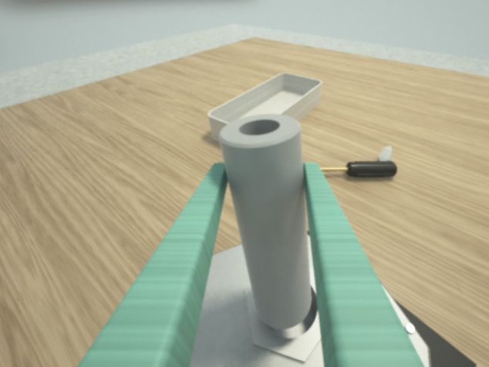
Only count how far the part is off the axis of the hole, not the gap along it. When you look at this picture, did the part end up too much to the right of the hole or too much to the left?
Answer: left

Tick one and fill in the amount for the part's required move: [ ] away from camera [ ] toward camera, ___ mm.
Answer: Away from camera, 2.7 mm

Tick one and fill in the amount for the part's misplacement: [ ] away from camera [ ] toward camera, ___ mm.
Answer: Toward camera, 2.7 mm

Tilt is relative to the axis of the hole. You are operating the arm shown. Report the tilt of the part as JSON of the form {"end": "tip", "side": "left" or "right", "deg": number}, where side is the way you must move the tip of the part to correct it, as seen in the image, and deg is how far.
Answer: {"end": "tip", "side": "left", "deg": 6}

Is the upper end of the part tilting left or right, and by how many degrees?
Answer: Left, 6 degrees

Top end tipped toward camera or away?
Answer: away
